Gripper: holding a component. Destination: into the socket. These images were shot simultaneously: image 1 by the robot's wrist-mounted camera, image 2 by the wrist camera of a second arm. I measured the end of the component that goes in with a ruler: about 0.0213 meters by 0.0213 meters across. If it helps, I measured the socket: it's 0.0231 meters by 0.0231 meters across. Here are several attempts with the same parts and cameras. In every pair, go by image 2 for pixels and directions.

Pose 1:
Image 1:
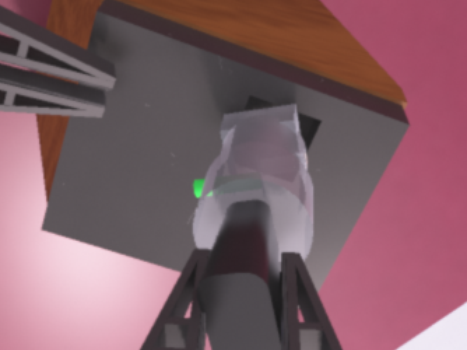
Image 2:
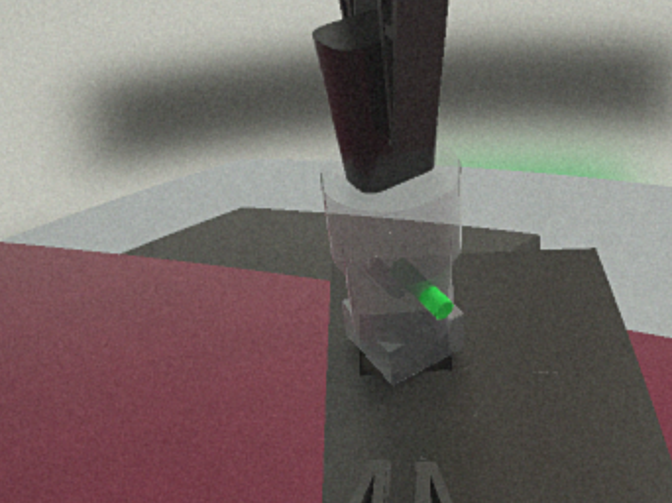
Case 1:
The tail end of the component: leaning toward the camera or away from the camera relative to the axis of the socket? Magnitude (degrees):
4 degrees toward
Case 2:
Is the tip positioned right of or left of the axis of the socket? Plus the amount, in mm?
0.1 mm right
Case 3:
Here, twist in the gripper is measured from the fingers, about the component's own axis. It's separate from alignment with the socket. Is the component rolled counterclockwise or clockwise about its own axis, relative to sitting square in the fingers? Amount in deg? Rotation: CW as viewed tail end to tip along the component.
13 degrees counterclockwise
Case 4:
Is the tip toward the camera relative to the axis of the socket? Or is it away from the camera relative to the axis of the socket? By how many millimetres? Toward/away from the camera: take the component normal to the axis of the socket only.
2.0 mm toward
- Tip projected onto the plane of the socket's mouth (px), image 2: (404, 346)

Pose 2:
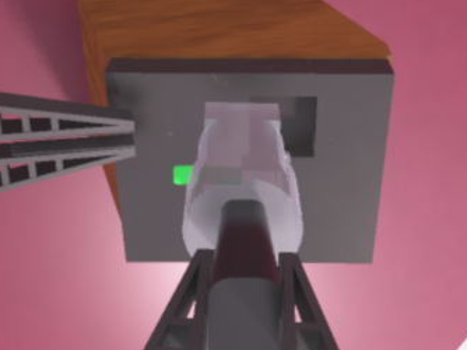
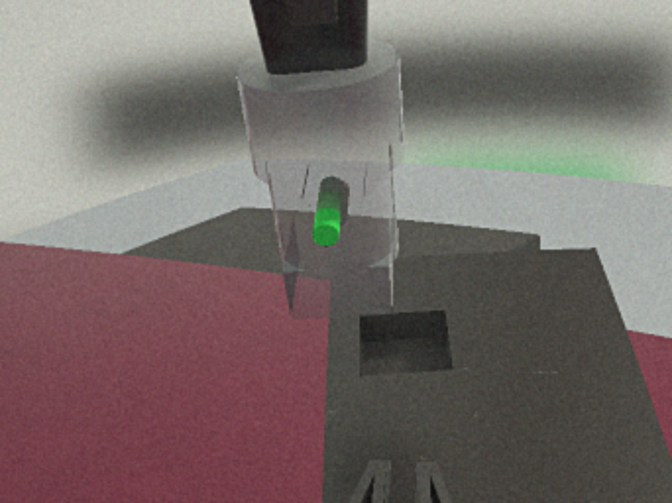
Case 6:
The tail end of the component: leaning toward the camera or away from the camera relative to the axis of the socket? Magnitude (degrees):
1 degree away
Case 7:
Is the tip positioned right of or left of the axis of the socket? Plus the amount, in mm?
12.7 mm left
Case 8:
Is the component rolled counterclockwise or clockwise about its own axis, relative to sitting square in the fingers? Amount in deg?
0 degrees
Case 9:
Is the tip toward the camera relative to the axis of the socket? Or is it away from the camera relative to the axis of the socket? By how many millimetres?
13.4 mm toward
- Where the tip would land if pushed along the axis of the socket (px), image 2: (357, 383)

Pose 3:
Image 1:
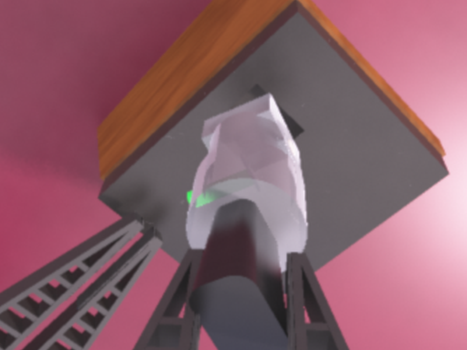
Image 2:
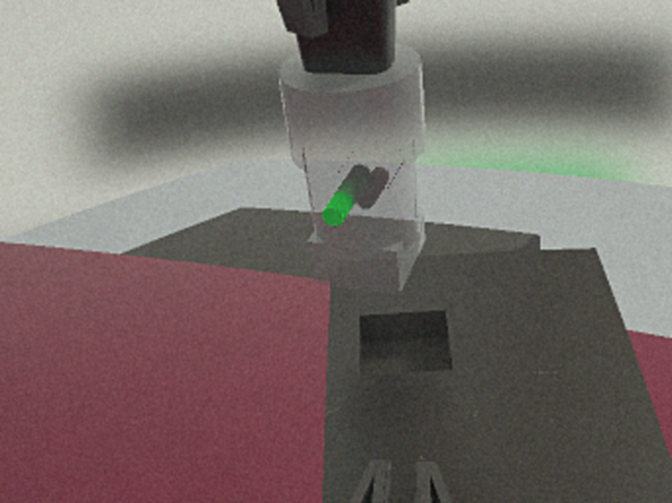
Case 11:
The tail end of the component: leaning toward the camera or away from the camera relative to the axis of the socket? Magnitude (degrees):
0 degrees
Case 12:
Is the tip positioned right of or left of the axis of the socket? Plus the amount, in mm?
6.5 mm left
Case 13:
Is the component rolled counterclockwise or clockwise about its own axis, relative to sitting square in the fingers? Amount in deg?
27 degrees counterclockwise
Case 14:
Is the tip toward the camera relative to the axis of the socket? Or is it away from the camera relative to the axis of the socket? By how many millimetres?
5.5 mm away
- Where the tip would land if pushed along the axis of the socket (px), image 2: (377, 329)

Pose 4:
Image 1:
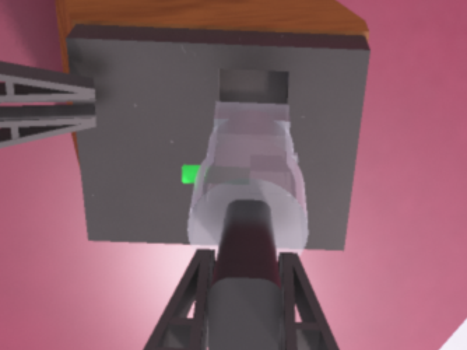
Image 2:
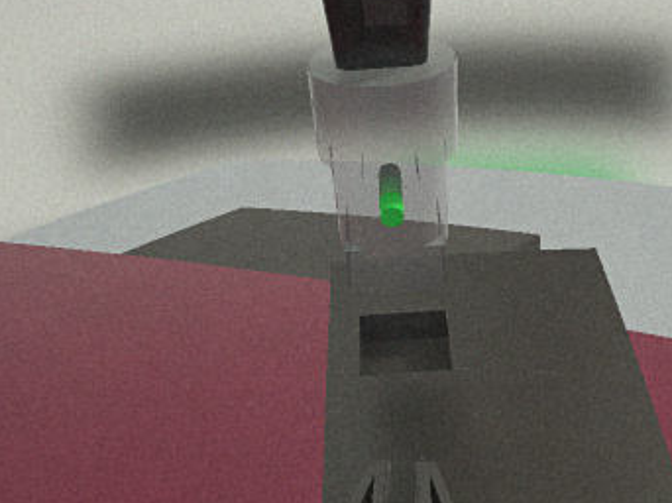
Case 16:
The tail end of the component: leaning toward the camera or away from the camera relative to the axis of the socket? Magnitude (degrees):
0 degrees
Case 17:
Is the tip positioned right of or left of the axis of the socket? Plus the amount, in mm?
0.6 mm left
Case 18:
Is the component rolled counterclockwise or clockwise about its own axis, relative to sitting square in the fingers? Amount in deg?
0 degrees
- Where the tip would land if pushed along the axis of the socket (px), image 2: (401, 341)
